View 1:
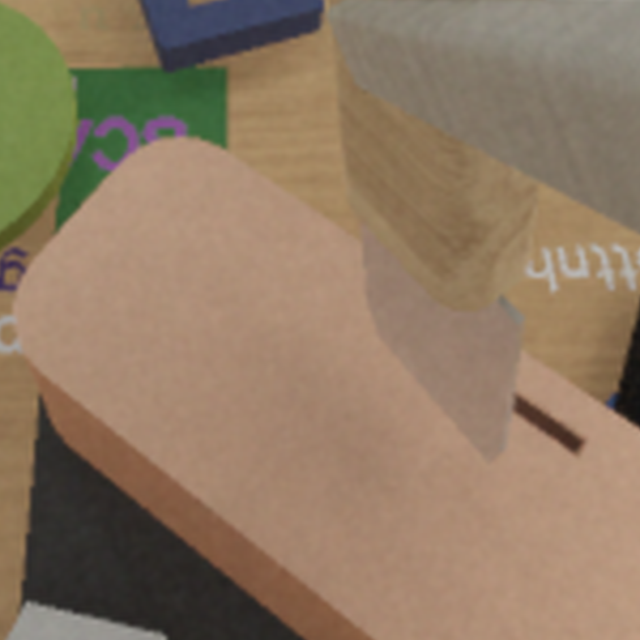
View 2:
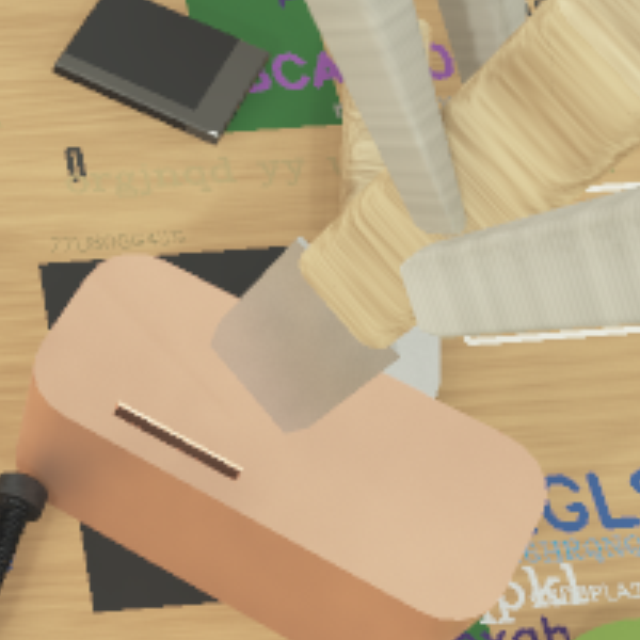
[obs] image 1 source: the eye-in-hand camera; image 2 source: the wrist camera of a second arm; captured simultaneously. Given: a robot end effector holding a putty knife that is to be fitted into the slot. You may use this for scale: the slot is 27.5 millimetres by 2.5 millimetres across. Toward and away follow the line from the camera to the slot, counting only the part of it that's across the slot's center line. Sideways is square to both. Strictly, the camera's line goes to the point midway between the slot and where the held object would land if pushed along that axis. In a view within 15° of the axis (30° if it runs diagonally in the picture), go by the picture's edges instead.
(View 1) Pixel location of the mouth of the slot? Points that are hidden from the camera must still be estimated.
(497, 388)

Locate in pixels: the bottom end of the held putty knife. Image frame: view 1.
(432, 395)

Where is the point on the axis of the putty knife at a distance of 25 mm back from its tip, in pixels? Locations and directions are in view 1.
(433, 308)

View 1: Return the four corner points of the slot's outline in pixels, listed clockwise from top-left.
(422, 327), (585, 439), (577, 454), (413, 340)

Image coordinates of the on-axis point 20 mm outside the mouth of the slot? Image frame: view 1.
(529, 344)

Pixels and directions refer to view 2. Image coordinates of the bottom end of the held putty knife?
(247, 388)

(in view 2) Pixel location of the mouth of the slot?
(176, 441)

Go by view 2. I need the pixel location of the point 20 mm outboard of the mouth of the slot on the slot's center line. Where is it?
(197, 394)

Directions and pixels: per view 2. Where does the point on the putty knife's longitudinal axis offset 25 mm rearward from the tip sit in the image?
(304, 337)

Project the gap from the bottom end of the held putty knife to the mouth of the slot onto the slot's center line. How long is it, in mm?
13 mm

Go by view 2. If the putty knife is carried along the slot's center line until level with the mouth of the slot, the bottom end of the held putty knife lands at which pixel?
(232, 418)

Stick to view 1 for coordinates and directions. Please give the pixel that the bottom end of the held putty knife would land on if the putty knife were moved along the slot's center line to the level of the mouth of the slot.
(418, 421)

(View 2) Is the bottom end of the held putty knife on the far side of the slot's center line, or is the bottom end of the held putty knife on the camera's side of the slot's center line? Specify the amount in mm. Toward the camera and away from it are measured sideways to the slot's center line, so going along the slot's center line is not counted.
10 mm to the far side

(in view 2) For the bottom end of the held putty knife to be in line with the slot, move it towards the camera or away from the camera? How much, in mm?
10 mm towards

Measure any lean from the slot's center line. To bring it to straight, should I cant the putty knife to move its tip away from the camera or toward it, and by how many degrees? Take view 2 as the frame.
Tip toward the camera, 2.1°

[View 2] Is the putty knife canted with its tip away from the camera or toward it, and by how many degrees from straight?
Tip away from the camera, 2.1°

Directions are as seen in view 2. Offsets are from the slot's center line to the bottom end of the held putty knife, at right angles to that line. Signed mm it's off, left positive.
-8 mm

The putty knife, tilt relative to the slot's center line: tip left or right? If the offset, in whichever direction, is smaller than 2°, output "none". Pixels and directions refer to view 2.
Left

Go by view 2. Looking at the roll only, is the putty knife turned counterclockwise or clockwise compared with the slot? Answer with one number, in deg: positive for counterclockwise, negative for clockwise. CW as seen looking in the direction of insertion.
-18.6

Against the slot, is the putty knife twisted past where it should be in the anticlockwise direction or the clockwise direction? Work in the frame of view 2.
clockwise

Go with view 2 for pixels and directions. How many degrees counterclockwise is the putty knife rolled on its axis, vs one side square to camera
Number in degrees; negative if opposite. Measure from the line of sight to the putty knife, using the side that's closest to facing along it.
-4.3
